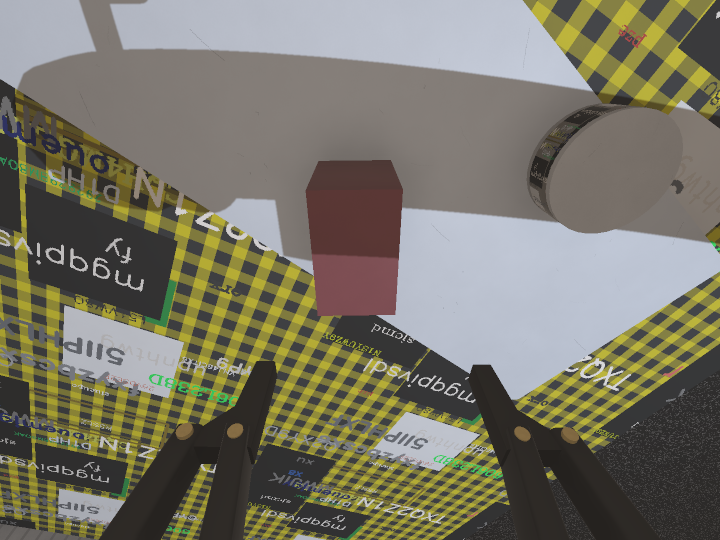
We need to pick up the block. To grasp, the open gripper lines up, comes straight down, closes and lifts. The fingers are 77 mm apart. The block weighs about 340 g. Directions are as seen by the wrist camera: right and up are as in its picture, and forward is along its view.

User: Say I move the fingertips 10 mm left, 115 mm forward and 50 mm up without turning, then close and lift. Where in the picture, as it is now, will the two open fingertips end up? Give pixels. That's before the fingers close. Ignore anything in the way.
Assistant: [302, 255] and [404, 258]

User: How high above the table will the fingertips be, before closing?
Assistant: 42 mm

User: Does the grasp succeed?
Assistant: Yes

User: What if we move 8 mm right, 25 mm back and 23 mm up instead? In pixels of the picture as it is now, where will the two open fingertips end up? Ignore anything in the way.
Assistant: [281, 322] and [523, 326]

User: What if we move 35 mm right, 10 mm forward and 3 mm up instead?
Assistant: [363, 356] and [542, 359]
